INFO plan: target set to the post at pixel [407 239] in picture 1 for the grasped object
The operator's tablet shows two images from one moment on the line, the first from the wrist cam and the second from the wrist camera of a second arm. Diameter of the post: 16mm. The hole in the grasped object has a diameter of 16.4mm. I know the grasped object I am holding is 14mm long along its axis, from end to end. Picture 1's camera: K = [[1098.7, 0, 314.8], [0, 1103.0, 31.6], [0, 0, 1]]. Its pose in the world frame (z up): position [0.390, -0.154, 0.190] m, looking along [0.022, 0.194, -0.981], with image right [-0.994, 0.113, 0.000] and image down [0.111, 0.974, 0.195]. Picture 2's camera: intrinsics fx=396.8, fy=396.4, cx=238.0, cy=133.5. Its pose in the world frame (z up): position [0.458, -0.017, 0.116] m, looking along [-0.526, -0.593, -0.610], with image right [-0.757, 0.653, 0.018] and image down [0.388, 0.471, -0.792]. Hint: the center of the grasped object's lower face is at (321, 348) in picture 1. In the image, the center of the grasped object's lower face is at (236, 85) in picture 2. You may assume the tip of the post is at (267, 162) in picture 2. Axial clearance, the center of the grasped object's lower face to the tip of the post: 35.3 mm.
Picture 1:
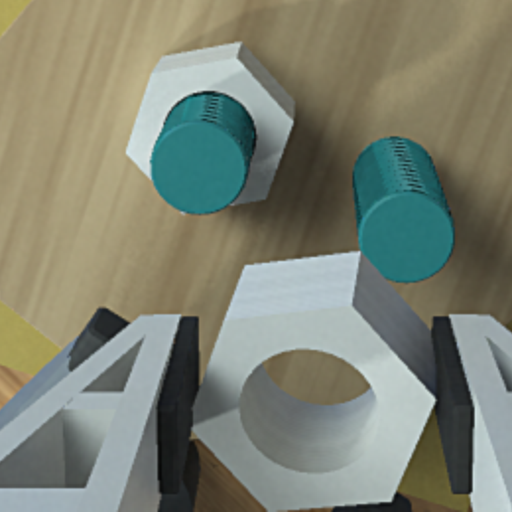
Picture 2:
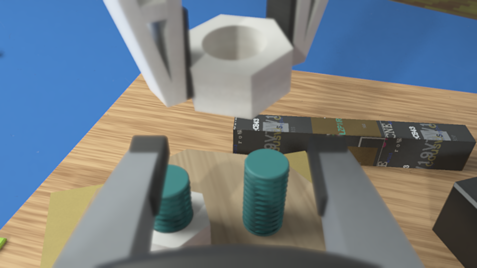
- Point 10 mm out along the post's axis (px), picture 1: (412, 264)
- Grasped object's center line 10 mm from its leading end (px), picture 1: (312, 394)
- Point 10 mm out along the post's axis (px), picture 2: (269, 139)
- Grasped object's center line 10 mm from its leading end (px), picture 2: (234, 54)
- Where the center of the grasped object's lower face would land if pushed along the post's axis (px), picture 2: (234, 178)
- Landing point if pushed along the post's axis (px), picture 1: (320, 242)

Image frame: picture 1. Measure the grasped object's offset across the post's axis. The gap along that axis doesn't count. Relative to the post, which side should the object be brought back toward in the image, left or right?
Right

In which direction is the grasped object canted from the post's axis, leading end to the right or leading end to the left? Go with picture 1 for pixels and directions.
Right

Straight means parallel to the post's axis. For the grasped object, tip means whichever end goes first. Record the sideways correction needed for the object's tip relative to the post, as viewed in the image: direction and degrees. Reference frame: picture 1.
Left, 7.0°

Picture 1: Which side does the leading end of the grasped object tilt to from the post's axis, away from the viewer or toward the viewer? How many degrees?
Toward, 3.3°

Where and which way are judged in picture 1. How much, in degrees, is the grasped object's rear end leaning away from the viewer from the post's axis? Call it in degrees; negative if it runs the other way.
3.3

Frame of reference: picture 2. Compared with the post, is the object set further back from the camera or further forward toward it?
Further forward

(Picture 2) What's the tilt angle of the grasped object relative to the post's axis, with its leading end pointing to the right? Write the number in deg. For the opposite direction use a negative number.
2.7
